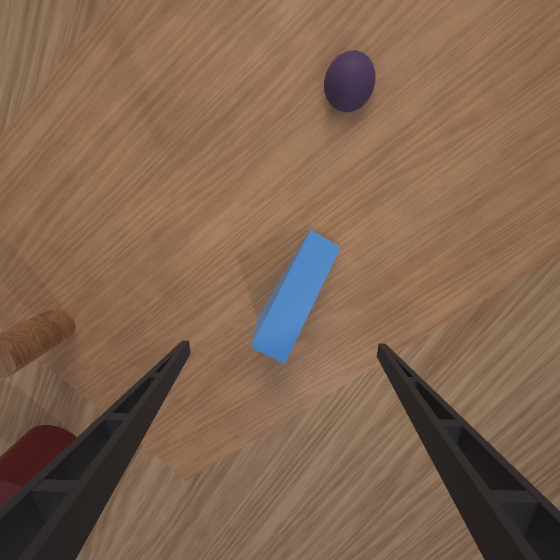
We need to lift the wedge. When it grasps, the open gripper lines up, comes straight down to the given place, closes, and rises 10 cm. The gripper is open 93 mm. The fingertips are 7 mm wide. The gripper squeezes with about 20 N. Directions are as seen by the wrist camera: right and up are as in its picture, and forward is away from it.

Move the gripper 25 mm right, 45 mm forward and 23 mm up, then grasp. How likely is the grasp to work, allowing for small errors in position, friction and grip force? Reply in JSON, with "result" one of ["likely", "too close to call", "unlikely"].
{"result": "unlikely"}
